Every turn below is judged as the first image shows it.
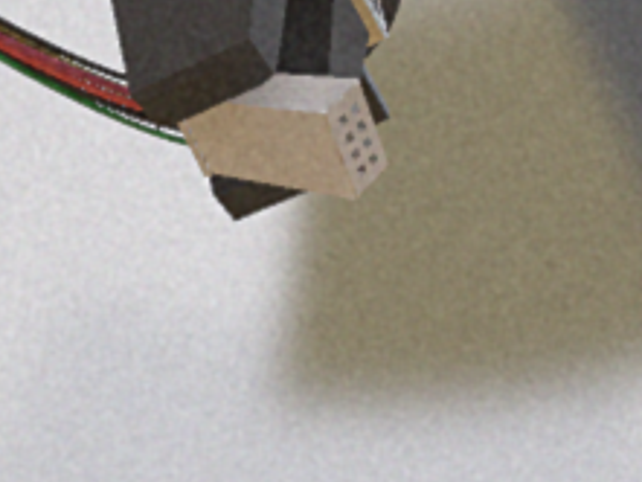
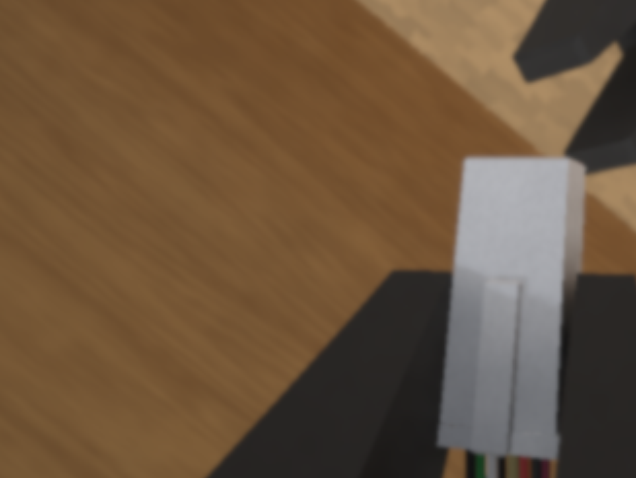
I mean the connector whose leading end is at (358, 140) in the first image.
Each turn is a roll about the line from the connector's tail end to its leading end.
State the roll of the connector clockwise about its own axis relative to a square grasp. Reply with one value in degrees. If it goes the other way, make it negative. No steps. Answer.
13
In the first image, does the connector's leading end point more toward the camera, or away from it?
Toward
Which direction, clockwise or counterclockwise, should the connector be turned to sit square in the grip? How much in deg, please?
13° counterclockwise
